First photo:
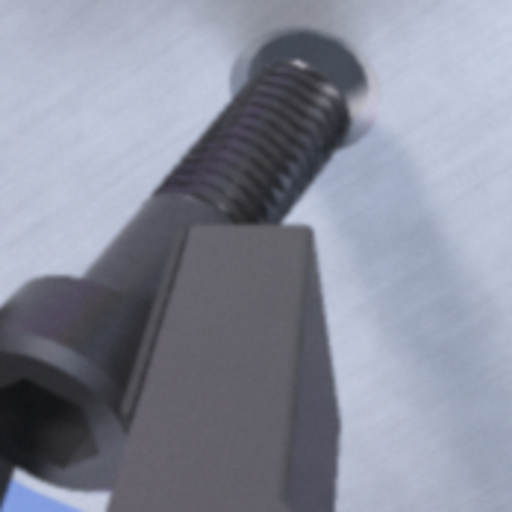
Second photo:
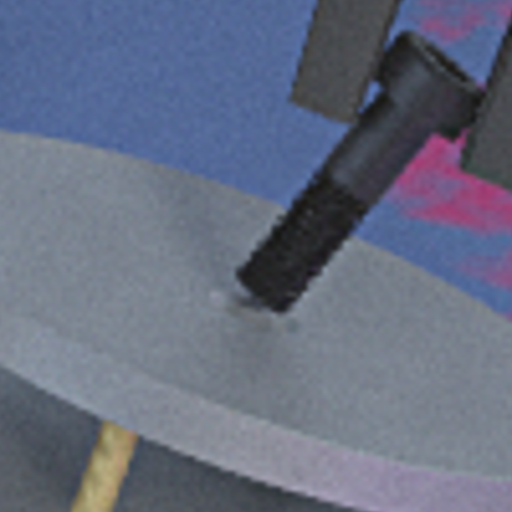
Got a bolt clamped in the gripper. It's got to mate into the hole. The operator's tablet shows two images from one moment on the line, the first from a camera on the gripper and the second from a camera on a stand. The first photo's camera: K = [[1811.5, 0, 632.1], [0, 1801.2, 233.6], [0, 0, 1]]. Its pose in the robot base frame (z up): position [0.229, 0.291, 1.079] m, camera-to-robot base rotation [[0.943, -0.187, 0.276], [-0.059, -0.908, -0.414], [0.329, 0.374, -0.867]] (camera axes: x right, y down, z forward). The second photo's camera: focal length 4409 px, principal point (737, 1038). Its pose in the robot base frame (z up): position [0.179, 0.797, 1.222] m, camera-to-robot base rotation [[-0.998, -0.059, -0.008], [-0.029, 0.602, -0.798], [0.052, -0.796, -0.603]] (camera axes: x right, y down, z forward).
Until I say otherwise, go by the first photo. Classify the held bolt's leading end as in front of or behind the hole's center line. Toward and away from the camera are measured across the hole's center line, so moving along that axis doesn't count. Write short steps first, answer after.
The first photo: tip at (302, 104), hole at (305, 92)
The second photo: tip at (260, 293), hole at (255, 312)
Let g be the gap along the axis, d the offset away from the first photo's camera, and s the offset to the right in the first photo
s ≈ -0.1 mm
In the first photo it looks 1.0 mm out along the axis: 0.56 g + 0.83 d = 1.0
In the second photo it looks 2.7 mm out along the axis: 0.96 g + 0.25 d + 0.08 s = 2.7
Solving: g = 3.0 mm, d = -0.8 mm
Answer: in front
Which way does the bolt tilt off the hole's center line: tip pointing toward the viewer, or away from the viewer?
toward
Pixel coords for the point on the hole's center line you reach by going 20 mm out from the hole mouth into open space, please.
(273, 227)
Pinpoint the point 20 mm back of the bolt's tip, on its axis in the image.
(193, 238)
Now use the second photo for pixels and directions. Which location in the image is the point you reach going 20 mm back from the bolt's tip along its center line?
(347, 185)
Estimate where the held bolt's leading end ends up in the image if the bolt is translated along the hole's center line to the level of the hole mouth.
(253, 313)
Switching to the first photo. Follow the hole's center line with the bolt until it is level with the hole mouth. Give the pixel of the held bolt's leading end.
(306, 85)
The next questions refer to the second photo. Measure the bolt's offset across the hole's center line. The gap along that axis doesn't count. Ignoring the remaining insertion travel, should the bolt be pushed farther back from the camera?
Yes.
